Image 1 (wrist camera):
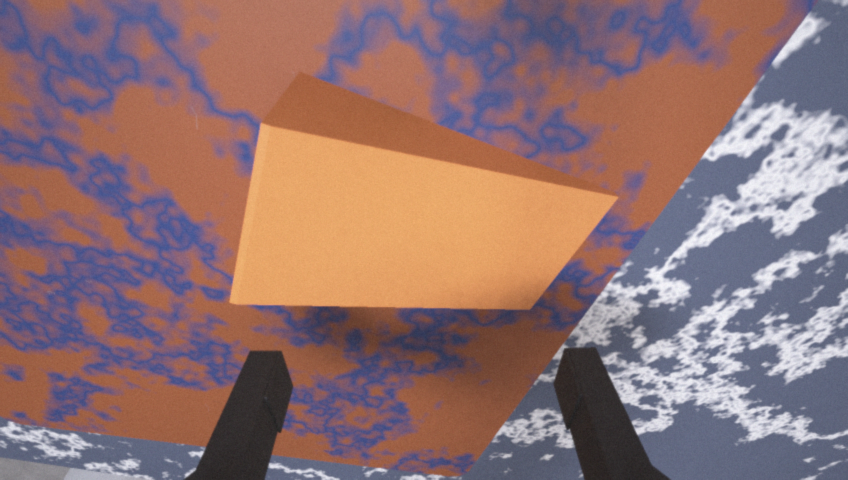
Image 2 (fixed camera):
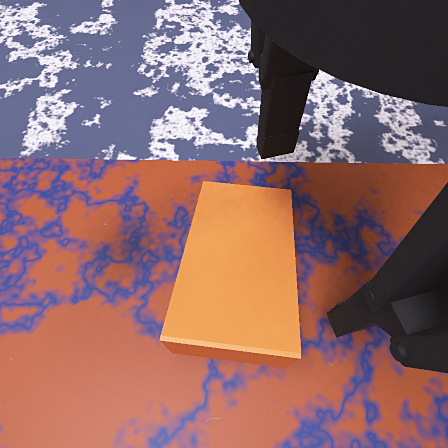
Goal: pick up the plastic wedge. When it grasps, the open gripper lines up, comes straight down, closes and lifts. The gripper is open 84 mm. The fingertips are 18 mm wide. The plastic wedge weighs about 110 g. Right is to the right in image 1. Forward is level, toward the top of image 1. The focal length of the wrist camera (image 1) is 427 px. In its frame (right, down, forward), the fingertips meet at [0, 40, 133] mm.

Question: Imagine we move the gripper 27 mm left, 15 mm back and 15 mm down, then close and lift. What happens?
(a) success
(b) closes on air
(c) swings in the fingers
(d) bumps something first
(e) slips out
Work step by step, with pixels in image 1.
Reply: Open fingertips: [230, 359] and [463, 356]
Their height above the table: 26 mm
Way in: clear.
Between the pads: nothing. They close 18 mm to the side of it.
Answer: b

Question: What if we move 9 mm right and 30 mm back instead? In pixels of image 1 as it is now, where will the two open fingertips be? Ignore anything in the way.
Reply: [328, 420] and [566, 418]

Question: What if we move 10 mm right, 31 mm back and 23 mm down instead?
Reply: [341, 366] and [552, 364]
